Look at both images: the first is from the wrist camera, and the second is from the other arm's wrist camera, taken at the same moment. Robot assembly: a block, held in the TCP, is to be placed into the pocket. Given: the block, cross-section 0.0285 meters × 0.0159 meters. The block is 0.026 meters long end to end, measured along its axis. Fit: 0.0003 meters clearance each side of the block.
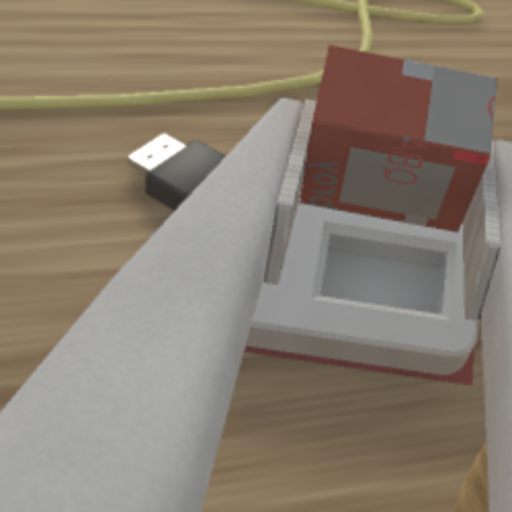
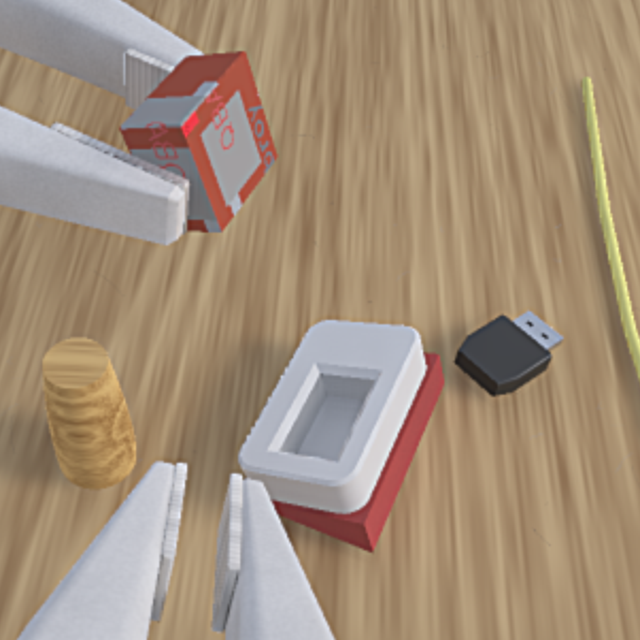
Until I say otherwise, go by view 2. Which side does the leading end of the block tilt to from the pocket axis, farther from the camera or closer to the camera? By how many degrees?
0.0°
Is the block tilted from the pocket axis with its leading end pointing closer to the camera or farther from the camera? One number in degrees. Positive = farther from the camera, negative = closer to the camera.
0.0
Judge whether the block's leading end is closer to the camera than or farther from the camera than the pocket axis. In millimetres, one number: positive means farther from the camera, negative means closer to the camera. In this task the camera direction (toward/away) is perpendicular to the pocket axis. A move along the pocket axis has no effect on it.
15
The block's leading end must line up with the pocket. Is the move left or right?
right
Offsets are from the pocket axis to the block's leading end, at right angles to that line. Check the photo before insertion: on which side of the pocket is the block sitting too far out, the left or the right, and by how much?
The left, 6 mm
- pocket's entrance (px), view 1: [386, 269]
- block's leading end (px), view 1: [384, 181]
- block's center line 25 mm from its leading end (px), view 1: [407, 101]
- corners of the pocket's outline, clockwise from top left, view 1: [331, 229], [448, 248], [443, 311], [320, 292]
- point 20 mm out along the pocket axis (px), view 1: [399, 230]
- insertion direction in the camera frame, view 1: [-0.18, 0.59, 0.79]
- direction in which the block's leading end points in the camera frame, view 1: [-0.18, 0.59, 0.79]
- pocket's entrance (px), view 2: [325, 409]
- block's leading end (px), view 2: [222, 194]
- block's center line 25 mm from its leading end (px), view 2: [184, 92]
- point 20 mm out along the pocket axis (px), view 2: [307, 355]
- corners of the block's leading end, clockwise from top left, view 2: [221, 158], [278, 158], [222, 234], [164, 231]
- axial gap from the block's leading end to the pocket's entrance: 62 mm
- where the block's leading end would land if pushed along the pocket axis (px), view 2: [291, 383]
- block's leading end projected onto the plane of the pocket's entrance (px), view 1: [346, 319]
